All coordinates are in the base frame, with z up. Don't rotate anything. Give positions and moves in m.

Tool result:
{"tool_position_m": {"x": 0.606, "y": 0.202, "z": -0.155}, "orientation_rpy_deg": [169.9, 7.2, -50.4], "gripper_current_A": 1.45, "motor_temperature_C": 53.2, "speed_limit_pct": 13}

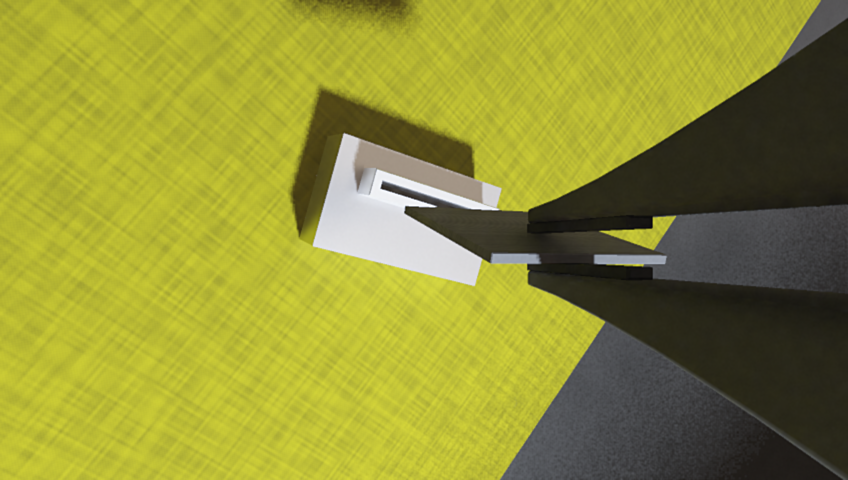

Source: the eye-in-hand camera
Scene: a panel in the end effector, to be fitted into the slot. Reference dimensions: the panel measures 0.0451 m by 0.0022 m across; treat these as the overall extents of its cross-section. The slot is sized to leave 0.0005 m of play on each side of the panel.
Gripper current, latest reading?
1.45 A
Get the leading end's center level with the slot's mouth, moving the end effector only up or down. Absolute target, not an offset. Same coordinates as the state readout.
{"x": 0.606, "y": 0.202, "z": -0.199}
